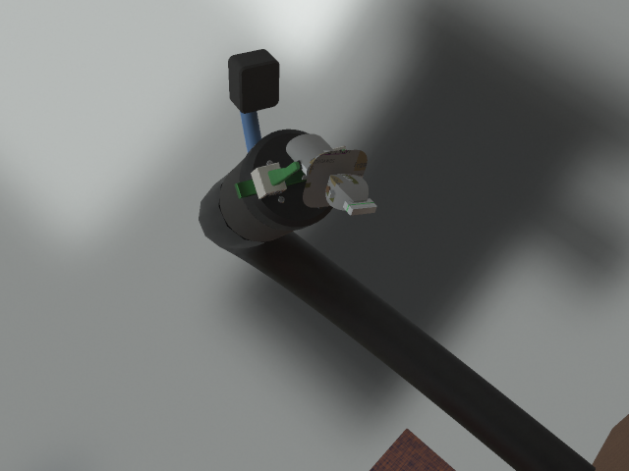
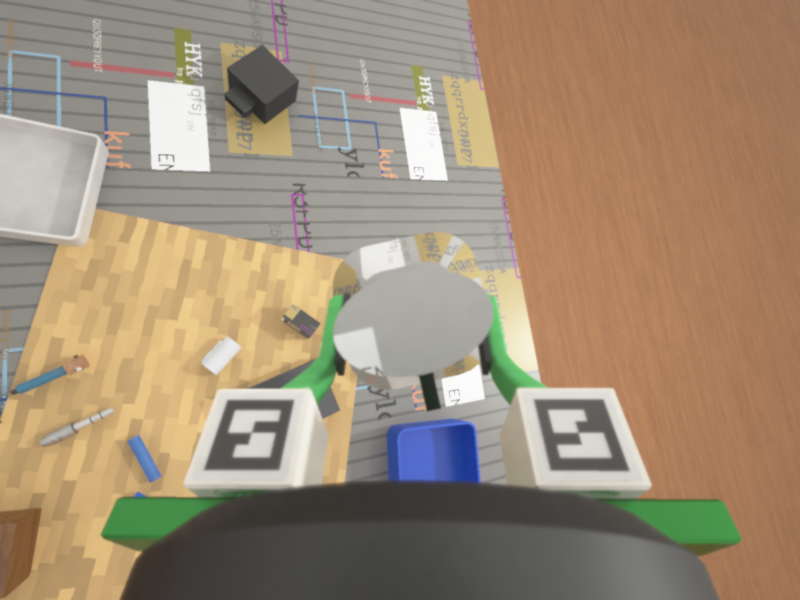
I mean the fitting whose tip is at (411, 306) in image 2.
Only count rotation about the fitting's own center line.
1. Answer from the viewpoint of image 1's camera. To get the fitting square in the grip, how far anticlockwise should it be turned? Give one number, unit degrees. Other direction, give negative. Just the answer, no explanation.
+12.1

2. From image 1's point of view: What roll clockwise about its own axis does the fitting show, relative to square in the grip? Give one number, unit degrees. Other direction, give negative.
+12.1

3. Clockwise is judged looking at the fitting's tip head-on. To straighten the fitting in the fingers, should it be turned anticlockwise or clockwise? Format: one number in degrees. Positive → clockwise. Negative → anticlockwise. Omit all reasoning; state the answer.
-12.1

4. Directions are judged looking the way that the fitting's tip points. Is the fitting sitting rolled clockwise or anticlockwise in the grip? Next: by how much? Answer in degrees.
anticlockwise, 12.1°
